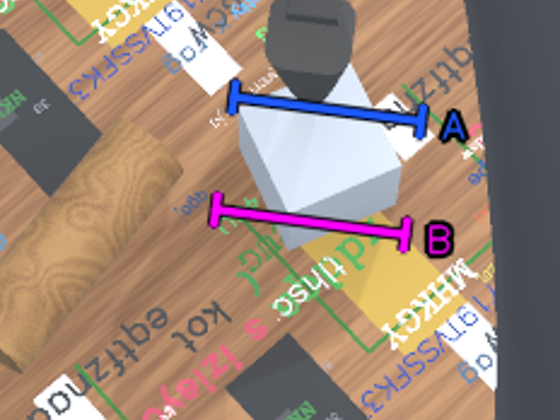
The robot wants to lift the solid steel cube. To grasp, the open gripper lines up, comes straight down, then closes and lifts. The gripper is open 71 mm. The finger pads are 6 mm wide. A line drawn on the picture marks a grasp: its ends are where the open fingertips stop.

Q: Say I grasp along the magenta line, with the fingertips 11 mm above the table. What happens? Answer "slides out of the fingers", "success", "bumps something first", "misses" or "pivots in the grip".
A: slides out of the fingers
